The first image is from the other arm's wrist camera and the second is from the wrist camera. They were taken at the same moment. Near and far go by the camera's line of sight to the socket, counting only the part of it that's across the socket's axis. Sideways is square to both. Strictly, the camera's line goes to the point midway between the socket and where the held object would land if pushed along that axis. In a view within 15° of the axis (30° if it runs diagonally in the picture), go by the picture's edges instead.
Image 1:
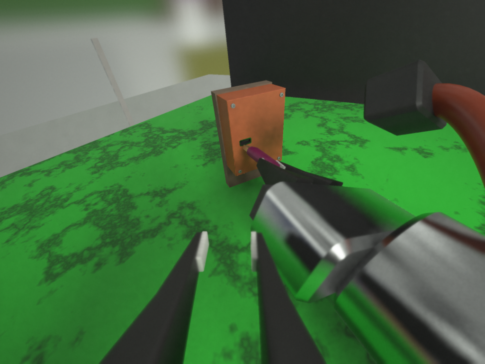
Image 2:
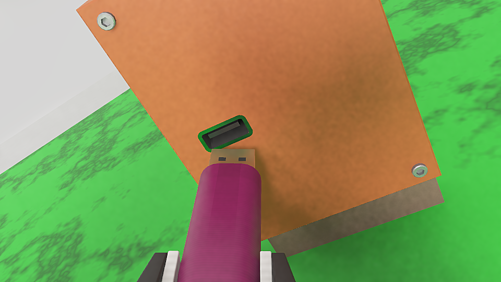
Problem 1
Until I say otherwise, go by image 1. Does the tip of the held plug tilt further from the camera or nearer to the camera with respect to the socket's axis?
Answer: further
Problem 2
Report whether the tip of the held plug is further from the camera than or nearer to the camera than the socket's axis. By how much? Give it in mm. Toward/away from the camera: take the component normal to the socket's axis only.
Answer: 4.0 mm further
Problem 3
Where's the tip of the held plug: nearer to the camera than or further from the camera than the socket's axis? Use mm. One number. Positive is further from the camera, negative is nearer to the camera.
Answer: 4.0
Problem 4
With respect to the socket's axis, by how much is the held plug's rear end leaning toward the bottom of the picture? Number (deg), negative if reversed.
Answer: -2
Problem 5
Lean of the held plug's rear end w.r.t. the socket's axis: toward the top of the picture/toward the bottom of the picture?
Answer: up
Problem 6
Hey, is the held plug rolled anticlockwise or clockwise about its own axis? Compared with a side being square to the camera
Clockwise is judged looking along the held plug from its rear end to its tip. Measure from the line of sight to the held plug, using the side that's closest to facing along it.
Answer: anticlockwise
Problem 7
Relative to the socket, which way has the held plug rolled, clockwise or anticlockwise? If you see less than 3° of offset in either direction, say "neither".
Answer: clockwise
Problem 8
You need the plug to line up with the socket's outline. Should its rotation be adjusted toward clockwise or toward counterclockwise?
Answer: It should be adjusted toward counterclockwise.
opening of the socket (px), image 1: [245, 141]
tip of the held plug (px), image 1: [247, 147]
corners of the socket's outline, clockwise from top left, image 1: [240, 141], [250, 138], [250, 142], [240, 145]
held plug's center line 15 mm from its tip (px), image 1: [254, 152]
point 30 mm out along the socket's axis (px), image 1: [259, 153]
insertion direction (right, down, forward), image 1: [-0.44, -0.53, 0.73]
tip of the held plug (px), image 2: [233, 155]
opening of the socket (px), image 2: [225, 134]
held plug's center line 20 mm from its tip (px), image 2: [228, 198]
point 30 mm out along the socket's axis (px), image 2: [217, 202]
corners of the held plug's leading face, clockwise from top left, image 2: [211, 148], [255, 148], [255, 162], [212, 162]
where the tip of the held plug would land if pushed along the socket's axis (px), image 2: [234, 147]
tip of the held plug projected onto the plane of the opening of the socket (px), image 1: [245, 146]
